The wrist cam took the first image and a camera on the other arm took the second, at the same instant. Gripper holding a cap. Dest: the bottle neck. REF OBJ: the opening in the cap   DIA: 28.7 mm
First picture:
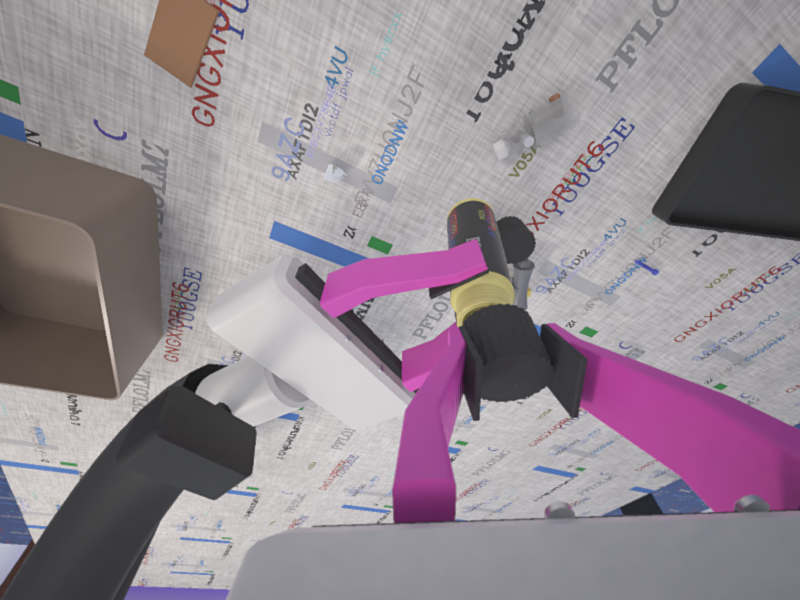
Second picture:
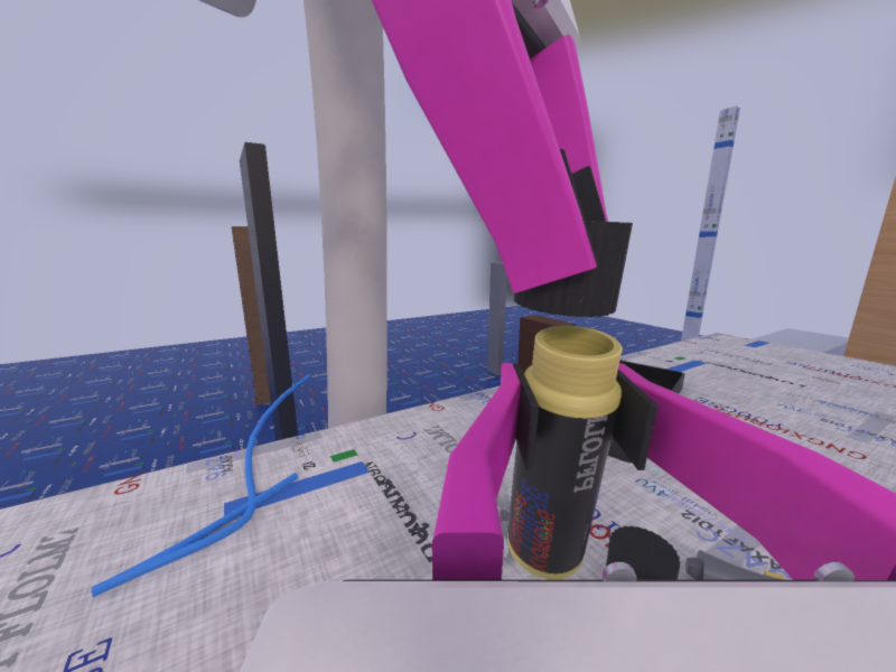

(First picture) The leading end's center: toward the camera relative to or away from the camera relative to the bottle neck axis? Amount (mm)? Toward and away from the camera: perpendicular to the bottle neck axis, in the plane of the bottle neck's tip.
toward, 6.1 mm

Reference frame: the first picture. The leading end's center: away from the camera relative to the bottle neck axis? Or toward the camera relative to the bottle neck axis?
toward

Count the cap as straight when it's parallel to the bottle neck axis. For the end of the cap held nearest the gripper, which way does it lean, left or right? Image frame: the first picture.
right

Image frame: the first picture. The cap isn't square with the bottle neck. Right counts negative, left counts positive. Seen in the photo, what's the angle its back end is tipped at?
-5.9°

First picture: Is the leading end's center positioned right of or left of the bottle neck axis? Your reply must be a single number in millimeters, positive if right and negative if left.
+3.9

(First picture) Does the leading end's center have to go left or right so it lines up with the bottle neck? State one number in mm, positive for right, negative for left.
-3.9
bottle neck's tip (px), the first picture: (485, 322)
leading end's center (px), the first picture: (495, 329)
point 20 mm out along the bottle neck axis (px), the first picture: (490, 354)
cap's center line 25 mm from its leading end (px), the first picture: (509, 375)
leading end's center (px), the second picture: (563, 304)
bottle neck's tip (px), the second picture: (577, 340)
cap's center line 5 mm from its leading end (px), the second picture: (565, 289)
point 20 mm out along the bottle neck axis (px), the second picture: (586, 282)
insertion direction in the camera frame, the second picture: [0.00, 0.91, 0.41]
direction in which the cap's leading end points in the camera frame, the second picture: [-0.04, 0.95, 0.32]
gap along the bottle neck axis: 11.0 mm
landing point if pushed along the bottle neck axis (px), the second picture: (558, 333)
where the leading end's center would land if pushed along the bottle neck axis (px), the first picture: (492, 312)

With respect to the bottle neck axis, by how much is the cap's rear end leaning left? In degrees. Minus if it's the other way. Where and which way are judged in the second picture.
-0.2
